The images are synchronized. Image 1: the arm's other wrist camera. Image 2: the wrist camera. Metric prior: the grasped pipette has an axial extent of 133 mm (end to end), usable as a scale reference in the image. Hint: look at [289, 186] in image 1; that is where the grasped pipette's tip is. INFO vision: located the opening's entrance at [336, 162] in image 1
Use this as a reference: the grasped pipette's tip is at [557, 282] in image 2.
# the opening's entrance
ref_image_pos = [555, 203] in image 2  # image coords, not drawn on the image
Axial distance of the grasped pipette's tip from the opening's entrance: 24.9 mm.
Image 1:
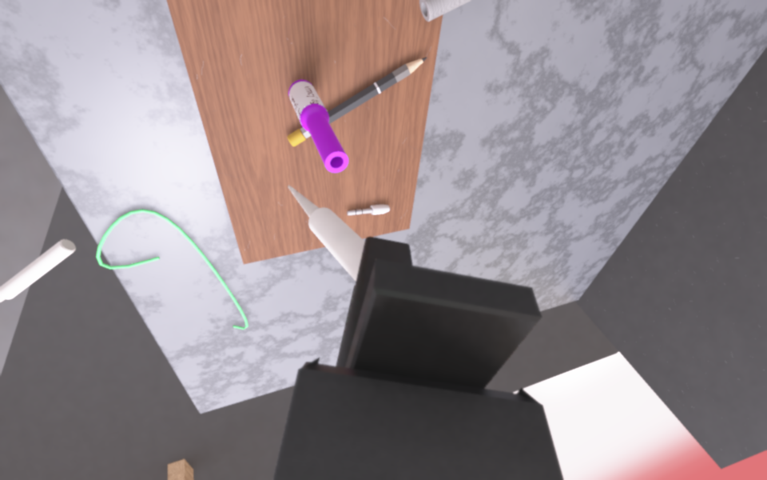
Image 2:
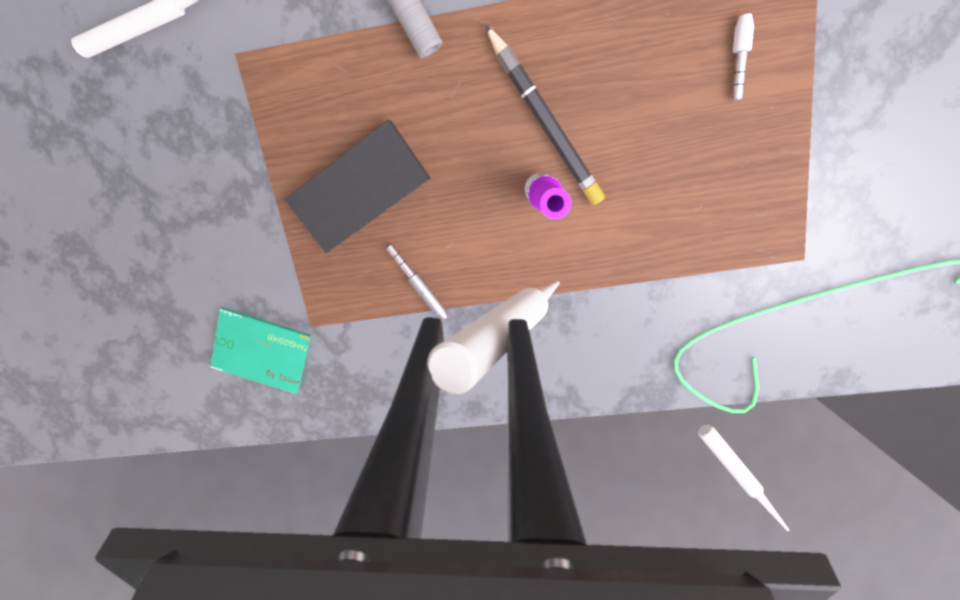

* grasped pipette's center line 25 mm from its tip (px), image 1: [302, 200]
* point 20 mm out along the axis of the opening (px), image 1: [345, 179]
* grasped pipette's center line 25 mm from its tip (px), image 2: [547, 291]
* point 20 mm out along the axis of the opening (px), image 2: [559, 207]
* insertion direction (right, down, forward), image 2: [0.05, -0.31, 0.95]
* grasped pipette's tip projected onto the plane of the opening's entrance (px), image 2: [552, 270]
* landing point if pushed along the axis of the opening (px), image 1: [281, 163]
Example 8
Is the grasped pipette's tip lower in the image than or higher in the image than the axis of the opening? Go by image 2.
lower
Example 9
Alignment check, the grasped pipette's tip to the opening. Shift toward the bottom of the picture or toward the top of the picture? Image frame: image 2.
up
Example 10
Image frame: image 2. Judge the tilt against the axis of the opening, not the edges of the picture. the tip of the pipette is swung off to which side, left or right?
right
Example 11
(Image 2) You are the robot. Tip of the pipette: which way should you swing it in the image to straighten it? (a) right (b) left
b
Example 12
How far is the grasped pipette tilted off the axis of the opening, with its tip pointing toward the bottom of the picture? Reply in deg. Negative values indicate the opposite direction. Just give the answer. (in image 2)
5
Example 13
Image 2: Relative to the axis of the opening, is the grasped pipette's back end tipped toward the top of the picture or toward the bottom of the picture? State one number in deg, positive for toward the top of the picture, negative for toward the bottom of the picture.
5
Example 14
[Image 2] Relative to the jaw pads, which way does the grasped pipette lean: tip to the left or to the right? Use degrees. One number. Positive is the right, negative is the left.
18
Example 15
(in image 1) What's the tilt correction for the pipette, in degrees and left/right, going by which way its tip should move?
12° right
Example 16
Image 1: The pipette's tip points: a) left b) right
a
